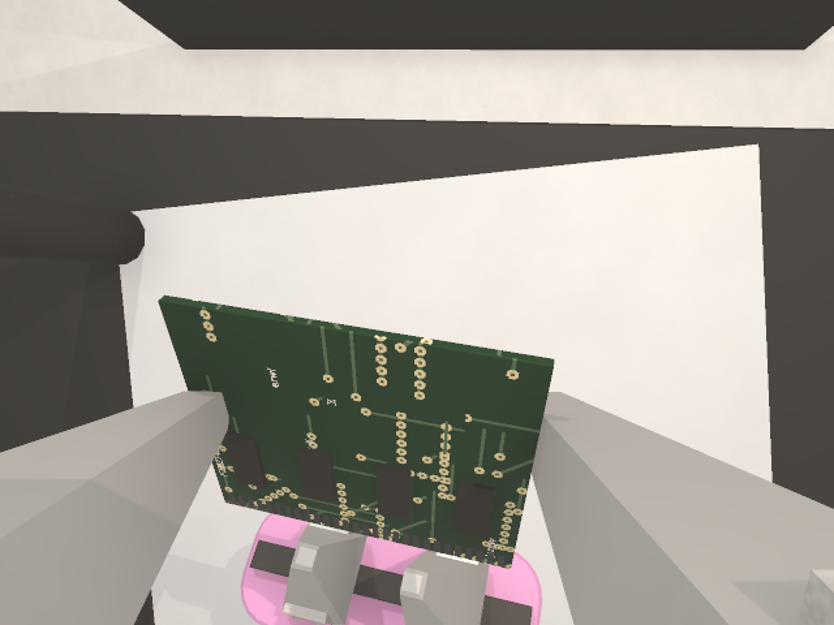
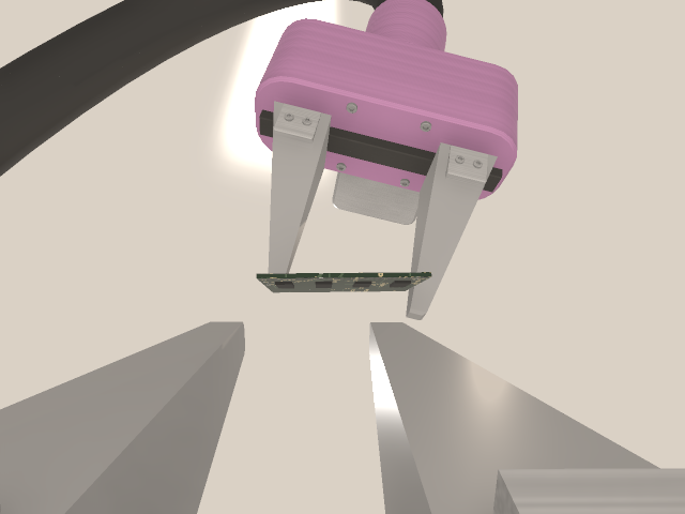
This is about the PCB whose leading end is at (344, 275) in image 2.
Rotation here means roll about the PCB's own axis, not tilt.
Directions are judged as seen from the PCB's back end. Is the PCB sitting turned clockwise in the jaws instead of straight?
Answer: yes
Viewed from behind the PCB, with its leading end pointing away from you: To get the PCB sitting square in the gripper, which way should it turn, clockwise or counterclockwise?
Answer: counterclockwise
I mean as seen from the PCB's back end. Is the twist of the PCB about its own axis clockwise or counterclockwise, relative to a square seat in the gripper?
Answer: clockwise
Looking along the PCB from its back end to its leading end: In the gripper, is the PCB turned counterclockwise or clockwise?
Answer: clockwise
